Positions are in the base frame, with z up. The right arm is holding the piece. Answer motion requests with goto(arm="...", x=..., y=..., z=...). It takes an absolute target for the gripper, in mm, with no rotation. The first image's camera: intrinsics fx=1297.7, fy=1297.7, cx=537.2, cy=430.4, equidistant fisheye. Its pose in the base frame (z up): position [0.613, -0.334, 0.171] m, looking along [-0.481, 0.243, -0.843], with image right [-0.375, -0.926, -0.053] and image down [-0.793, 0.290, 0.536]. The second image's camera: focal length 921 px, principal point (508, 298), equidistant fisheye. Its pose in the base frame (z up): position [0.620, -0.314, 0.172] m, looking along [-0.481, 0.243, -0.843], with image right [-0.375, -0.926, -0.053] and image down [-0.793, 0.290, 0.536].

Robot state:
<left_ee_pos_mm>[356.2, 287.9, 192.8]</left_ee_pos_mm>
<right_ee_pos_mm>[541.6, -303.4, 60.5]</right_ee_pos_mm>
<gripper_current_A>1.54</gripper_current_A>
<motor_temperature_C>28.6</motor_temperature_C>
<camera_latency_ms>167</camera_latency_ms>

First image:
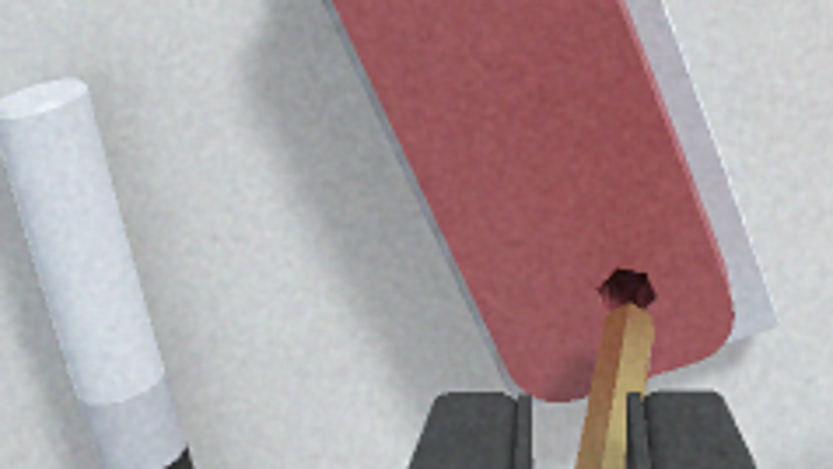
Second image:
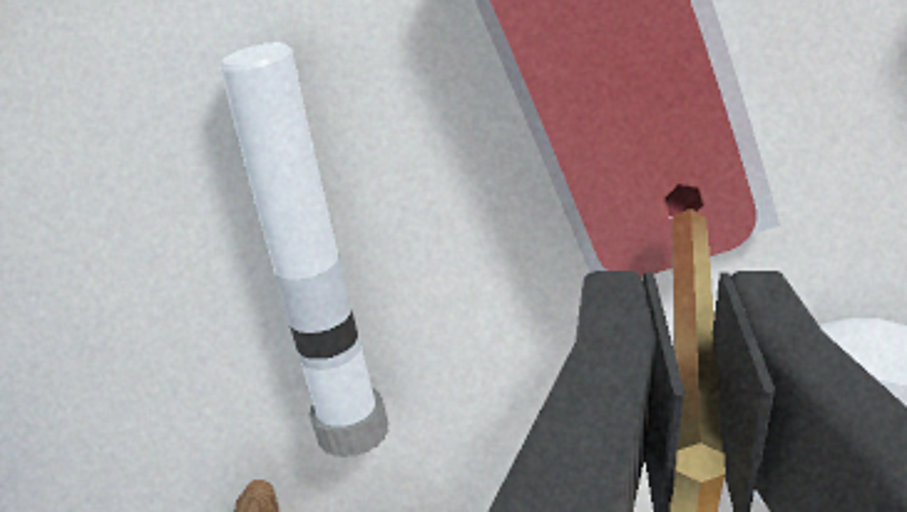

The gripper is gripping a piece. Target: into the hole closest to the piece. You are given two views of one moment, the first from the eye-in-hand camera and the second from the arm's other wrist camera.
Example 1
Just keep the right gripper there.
goto(arm="right", x=541.6, y=-303.4, z=60.5)
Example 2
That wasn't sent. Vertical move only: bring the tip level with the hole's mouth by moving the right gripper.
goto(arm="right", x=541.6, y=-303.4, z=54.0)
